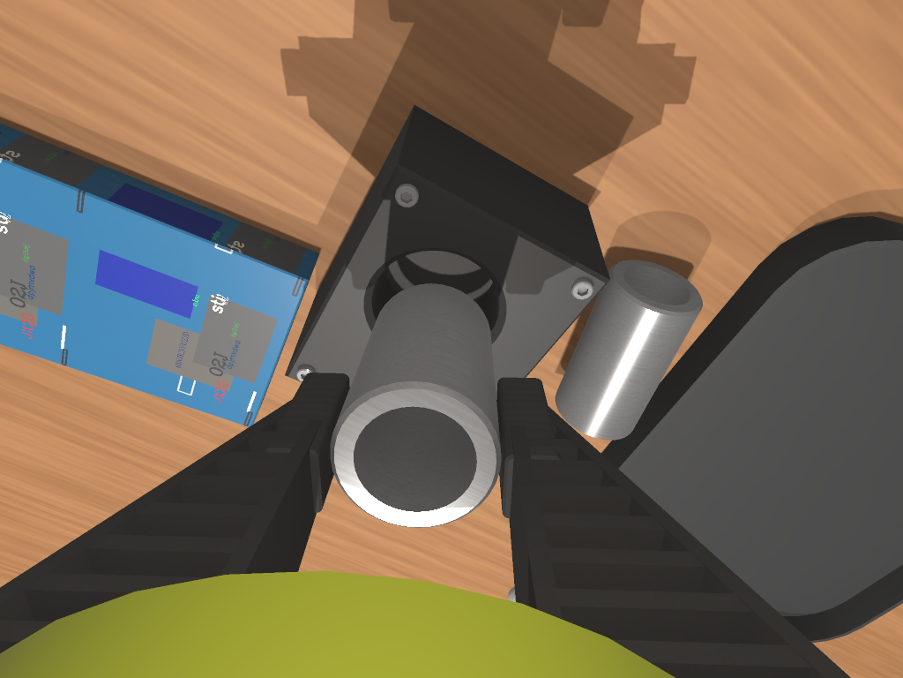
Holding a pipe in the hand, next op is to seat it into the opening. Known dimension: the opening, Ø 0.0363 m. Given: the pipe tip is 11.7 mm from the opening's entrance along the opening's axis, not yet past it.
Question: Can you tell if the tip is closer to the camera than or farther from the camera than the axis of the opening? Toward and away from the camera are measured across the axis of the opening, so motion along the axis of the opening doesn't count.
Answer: farther
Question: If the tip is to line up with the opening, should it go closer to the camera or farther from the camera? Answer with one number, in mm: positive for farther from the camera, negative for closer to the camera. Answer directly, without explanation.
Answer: -1
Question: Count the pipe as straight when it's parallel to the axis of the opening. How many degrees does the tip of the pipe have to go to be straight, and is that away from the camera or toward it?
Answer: 15.1°, toward the camera
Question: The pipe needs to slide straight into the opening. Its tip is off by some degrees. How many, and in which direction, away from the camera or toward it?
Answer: 15.1 degrees, away from the camera.
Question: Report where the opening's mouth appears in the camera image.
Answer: (434, 310)
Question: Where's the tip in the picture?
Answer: (432, 340)
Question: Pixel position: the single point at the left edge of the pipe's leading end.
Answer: (373, 333)
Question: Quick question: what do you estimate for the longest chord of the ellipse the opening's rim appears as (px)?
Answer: 129 px
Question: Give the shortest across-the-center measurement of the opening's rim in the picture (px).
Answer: 105 px
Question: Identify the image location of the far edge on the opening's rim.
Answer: (429, 360)
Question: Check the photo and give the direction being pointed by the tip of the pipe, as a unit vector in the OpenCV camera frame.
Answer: [0.03, -0.38, 0.92]
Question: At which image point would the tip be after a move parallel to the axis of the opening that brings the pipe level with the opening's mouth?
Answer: (434, 314)
